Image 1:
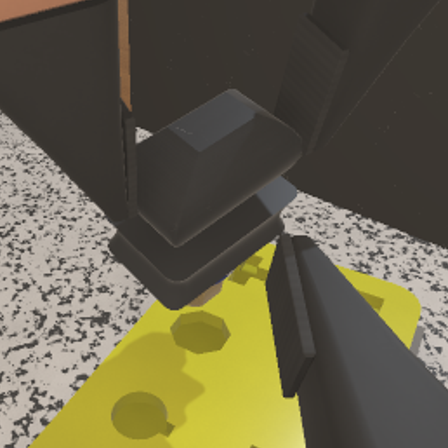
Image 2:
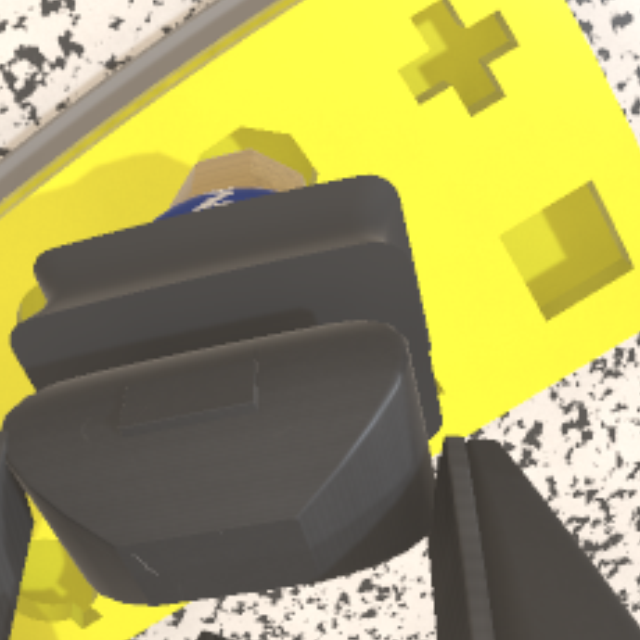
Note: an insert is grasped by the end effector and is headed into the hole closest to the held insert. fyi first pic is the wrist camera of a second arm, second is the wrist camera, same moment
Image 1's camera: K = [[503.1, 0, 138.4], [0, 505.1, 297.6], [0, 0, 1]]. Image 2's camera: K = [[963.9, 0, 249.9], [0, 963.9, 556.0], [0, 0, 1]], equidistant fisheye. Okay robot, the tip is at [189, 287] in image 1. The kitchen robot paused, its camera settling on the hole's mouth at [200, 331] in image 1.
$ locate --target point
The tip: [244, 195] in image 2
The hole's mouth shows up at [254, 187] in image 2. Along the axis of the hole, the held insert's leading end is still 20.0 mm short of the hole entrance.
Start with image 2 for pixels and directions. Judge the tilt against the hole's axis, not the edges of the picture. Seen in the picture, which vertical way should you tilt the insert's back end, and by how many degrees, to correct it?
Up, 15°
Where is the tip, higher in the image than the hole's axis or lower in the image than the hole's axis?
higher
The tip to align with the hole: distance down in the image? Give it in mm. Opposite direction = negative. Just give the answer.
4
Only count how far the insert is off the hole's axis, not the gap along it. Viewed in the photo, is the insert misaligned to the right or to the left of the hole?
Left
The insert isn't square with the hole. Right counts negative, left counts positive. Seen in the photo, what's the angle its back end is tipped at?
6°
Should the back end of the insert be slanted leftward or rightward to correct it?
It should be slanted rightward.
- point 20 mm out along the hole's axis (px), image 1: [203, 291]
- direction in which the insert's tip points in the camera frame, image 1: [0.01, 0.51, 0.86]
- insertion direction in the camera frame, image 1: [0.02, 0.73, 0.68]
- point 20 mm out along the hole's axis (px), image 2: [265, 219]
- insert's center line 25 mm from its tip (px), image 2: [238, 289]
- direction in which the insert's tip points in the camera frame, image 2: [0.03, -0.79, 0.61]
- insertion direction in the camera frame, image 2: [-0.08, -0.60, 0.80]
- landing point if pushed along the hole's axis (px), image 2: [236, 165]
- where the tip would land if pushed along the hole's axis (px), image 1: [187, 326]
